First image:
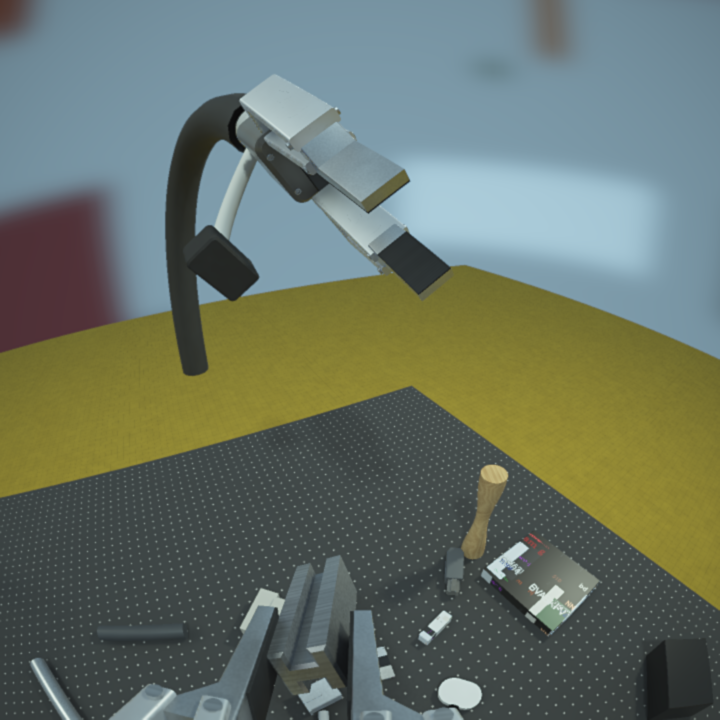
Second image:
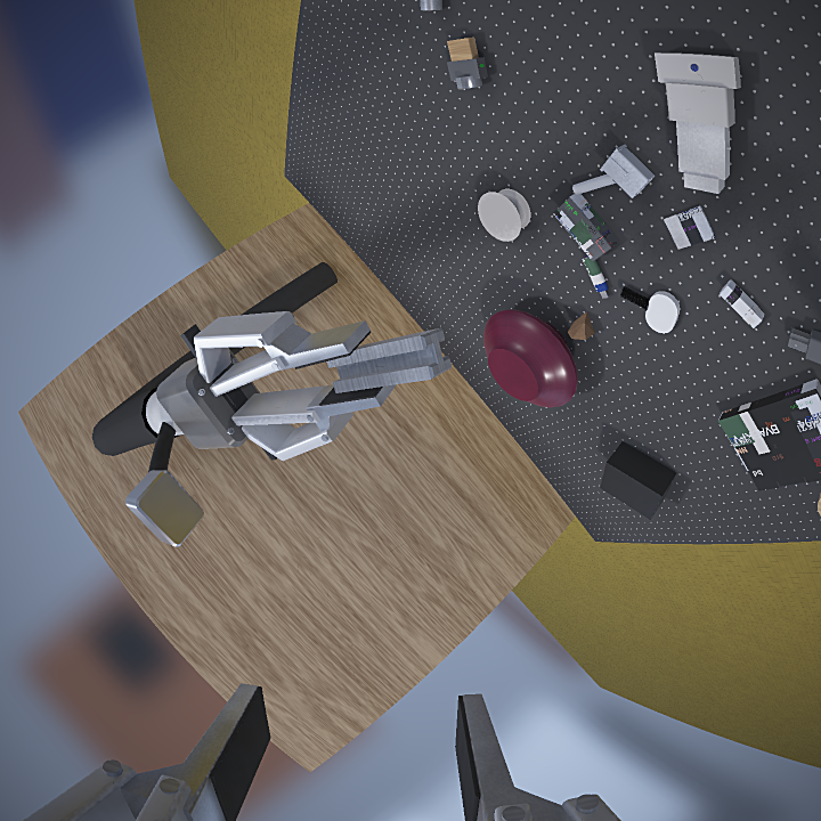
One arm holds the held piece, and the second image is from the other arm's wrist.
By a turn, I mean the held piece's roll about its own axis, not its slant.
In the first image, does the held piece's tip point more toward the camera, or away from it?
Away
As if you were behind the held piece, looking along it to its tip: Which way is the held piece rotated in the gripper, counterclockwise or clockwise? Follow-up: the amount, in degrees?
Counterclockwise, 20°
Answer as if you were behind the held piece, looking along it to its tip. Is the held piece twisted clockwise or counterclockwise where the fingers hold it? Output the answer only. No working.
Counterclockwise
